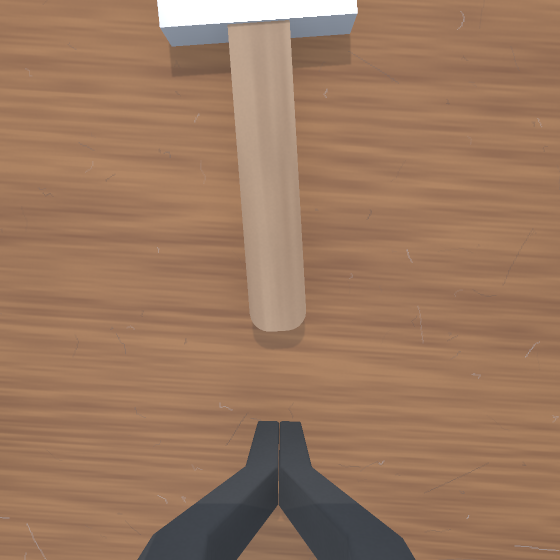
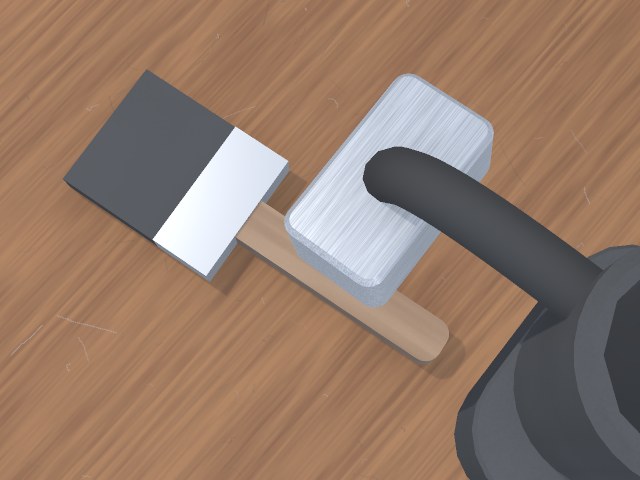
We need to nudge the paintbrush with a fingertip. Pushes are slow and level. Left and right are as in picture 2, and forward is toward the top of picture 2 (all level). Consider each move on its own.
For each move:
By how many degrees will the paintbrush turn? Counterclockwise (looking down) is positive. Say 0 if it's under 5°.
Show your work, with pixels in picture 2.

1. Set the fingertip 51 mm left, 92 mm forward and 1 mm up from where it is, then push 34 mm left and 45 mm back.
Center of mass: (233, 211)
Path: (387, 183) to (302, 293)
Looking along the push, its line passes 42 mm left of the center of mass.
Pushing on the left turns it clockwise.
Answer: -20

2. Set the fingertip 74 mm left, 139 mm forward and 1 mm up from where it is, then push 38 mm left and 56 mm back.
Center of mass: (233, 211)
Path: (330, 74) to (236, 205)
The line of the push goes through the center of mass.
That leaves almost no lever to turn it.
Answer: 0

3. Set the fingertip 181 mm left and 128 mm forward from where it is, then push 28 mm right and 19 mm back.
Center of mass: (233, 211)
Path: (71, 99) to (138, 143)
Looking along the push, its line passes 1 mm left of the center of mass.
That leaves almost no lever to turn it.
Answer: 0

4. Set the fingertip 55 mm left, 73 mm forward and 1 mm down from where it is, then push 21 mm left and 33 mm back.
Center of mass: (233, 211)
Path: (379, 229) to (327, 311)
Looking along the push, its line passes 54 mm left of the center of mass.
Pushing on the left turns it clockwise.
Answer: -19

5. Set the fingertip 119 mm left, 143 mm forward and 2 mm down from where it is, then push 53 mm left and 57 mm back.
Center of mass: (233, 211)
Path: (224, 68) to (92, 201)
Looking along the push, its line passes 46 mm right of the center of mass.
Pushing on the right turns it counterclockwise.
Answer: 37

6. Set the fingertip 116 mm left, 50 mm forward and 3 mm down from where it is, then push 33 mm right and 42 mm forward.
Center of mass: (233, 211)
Path: (225, 288) to (309, 186)
Looking along the push, its line passes 17 mm right of the center of mass.
Pushing on the right turns it counterclockwise.
Answer: 28
